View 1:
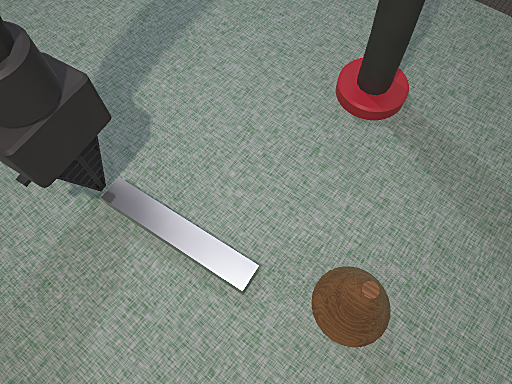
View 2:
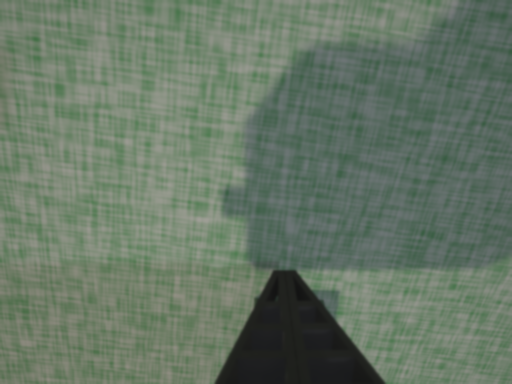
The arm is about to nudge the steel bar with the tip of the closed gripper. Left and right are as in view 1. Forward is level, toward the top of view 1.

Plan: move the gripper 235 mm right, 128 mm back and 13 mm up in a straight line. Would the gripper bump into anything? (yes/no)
yes
